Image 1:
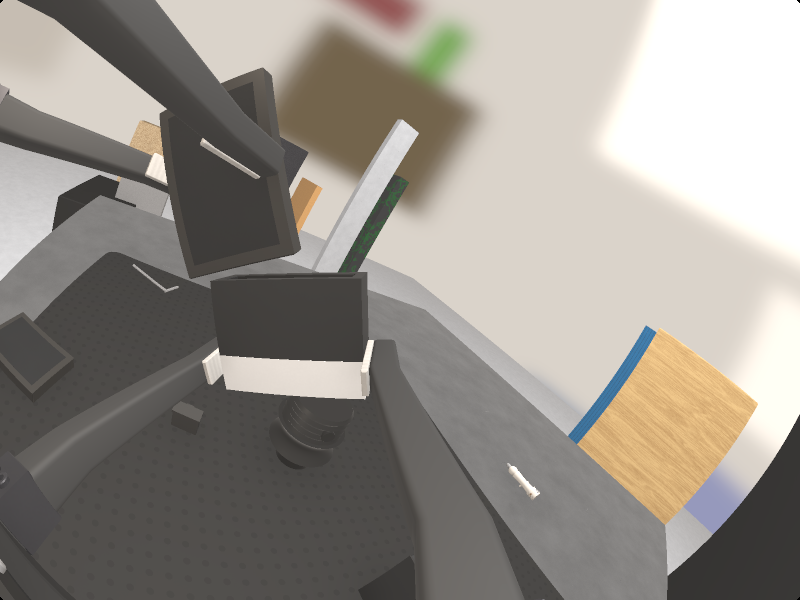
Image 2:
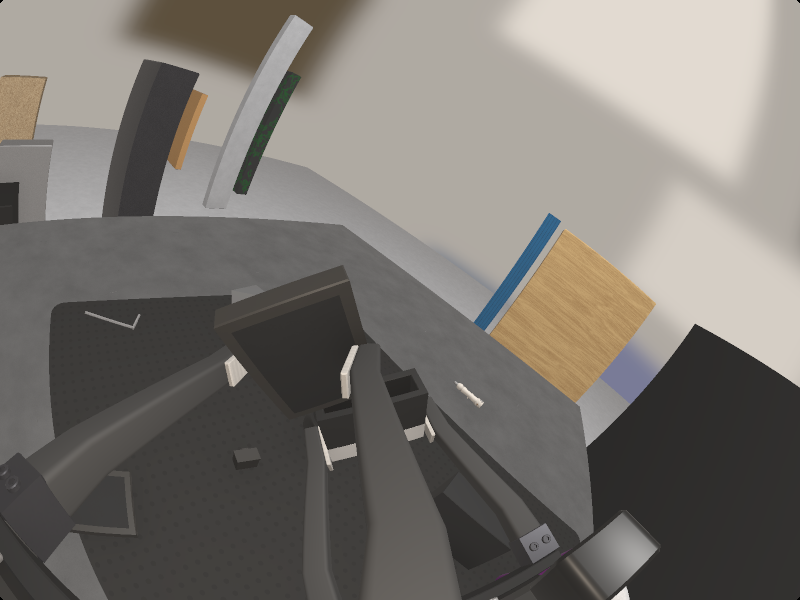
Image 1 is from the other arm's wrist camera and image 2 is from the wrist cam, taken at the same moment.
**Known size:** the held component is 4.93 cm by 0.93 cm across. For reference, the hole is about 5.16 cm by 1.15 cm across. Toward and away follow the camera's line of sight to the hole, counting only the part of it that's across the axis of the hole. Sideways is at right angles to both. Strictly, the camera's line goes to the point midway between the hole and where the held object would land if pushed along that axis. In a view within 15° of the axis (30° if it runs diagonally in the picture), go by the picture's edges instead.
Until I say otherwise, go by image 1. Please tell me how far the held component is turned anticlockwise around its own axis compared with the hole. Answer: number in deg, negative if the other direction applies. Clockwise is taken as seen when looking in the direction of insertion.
1.4

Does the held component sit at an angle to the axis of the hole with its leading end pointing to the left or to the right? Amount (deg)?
Right, 11.9°

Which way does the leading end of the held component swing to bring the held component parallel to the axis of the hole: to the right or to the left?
Left

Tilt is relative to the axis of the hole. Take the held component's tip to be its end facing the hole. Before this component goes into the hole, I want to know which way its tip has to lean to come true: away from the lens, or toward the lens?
Toward the lens

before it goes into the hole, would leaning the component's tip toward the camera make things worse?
no

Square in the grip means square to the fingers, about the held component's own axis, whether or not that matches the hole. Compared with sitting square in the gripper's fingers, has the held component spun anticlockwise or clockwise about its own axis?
Anticlockwise

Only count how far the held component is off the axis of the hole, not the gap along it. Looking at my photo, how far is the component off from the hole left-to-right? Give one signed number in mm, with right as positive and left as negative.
-18.0 mm

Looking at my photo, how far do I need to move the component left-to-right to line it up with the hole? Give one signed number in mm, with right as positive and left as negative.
+18.0 mm

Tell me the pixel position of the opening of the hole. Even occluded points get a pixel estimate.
[287, 275]

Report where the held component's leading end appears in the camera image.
[242, 264]

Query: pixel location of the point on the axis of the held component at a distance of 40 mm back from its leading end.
[221, 166]

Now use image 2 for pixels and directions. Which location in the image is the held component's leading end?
[332, 397]

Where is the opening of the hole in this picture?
[369, 393]

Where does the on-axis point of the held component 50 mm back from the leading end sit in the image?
[298, 337]

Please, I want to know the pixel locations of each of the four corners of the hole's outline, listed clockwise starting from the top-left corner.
[319, 396], [410, 374], [418, 389], [323, 413]

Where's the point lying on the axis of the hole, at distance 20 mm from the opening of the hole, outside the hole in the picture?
[366, 367]

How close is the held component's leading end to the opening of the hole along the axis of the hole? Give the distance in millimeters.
5.0 mm

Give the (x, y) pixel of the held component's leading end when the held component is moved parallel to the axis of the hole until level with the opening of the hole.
[333, 403]

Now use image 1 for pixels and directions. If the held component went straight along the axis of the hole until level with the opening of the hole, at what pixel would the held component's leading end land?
[242, 277]
